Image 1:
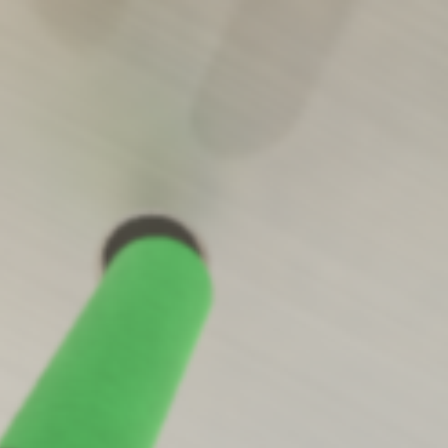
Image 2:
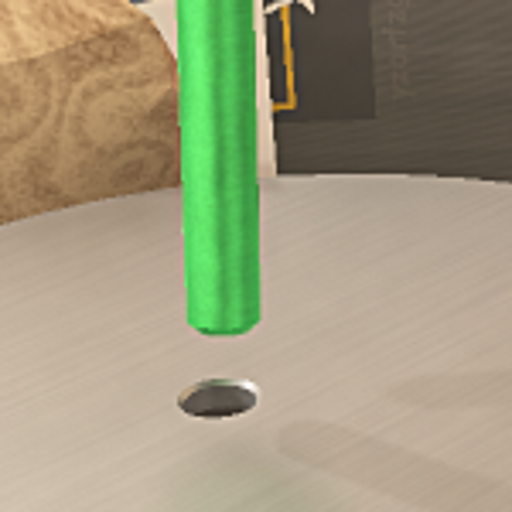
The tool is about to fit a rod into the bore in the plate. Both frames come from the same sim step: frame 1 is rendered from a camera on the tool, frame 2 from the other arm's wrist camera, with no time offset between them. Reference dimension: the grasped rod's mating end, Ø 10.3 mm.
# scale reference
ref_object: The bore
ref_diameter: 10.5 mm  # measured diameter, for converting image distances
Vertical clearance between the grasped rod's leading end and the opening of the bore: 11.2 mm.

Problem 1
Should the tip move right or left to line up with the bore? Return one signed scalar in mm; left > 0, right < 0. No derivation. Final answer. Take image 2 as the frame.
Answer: 1.6
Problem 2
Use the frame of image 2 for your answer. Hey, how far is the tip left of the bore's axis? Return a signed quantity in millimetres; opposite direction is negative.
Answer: -1.6
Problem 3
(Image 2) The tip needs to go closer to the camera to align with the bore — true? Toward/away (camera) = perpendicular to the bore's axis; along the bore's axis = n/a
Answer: no
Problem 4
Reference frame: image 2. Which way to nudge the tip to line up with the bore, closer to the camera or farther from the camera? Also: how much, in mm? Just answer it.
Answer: 1.8 mm farther
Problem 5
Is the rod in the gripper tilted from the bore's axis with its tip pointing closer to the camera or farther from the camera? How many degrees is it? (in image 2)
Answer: 10° closer
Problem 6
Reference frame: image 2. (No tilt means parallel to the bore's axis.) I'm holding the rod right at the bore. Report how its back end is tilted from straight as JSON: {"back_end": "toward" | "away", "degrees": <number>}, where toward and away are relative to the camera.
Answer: {"back_end": "away", "degrees": 10}
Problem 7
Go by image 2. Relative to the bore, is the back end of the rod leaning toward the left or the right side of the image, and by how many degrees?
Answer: Toward the right side, 4 degrees
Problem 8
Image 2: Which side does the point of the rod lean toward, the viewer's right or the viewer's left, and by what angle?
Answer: The viewer's left, 4°
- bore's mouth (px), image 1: (151, 265)
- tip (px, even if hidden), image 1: (162, 284)
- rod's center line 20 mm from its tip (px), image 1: (116, 372)
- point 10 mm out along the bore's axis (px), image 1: (150, 301)
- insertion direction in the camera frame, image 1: [0.01, -0.24, 0.97]
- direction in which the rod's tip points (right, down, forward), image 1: [0.19, -0.24, 0.95]
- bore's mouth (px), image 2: (219, 397)
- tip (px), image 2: (224, 329)
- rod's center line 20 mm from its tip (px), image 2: (220, 185)
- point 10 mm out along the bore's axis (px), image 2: (212, 332)
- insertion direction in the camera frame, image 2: [0.08, 0.92, 0.39]
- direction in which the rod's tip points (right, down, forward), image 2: [0.02, 0.97, 0.23]
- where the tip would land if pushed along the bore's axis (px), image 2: (231, 402)
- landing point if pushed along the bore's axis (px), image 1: (162, 244)
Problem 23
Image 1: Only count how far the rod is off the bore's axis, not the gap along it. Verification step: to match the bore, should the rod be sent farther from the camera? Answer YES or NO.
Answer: YES
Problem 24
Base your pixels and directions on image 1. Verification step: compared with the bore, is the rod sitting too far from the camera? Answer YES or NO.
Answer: NO
